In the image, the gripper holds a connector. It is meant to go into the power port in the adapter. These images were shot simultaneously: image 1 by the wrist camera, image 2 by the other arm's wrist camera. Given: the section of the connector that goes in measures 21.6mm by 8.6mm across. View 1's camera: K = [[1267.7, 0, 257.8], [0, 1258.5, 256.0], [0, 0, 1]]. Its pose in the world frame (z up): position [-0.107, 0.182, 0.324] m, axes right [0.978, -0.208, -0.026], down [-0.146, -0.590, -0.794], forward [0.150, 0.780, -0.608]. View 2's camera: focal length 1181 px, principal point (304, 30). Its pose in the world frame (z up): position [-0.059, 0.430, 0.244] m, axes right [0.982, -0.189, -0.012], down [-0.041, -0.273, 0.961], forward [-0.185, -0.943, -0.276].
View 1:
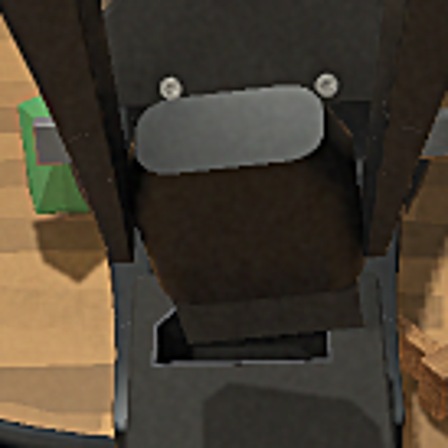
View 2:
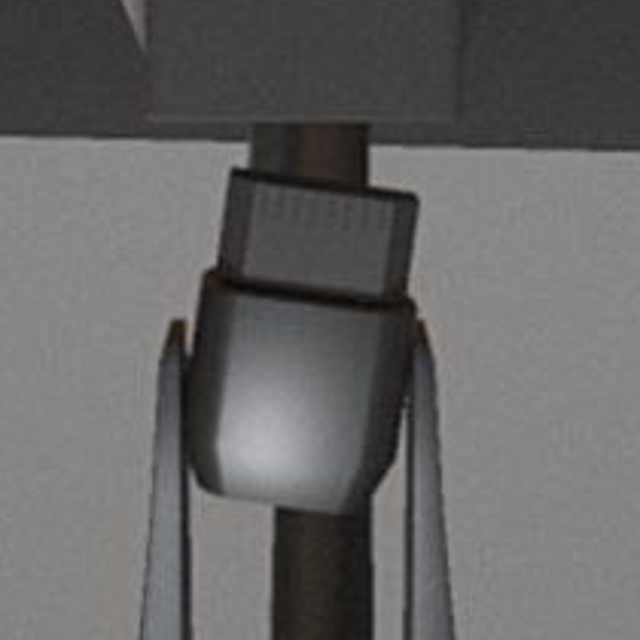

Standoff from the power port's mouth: 8 mm
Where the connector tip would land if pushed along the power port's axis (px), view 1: (274, 340)
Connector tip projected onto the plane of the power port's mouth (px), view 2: (324, 111)

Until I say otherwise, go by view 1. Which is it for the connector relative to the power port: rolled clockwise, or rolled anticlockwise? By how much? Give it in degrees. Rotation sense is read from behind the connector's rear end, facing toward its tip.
0 degrees

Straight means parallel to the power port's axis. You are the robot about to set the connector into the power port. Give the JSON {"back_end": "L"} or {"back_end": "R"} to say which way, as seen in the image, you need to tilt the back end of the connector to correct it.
{"back_end": "R"}
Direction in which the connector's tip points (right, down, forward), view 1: [0.15, 0.56, 0.82]
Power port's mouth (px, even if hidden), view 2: (286, 113)
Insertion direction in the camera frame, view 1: [0.01, 0.57, 0.82]
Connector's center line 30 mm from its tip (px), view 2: (287, 446)
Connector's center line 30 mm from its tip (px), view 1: (236, 156)
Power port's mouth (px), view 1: (241, 331)
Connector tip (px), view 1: (275, 306)

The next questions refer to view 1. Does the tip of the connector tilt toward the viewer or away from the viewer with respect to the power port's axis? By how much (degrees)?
0 degrees
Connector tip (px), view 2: (324, 184)
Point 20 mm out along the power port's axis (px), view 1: (238, 242)

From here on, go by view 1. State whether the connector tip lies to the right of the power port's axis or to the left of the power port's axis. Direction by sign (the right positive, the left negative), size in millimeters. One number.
4

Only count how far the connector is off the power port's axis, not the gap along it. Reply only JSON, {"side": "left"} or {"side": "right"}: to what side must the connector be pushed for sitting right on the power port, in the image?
{"side": "left"}

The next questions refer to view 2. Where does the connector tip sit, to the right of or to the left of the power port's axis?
Right

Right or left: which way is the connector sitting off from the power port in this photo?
right
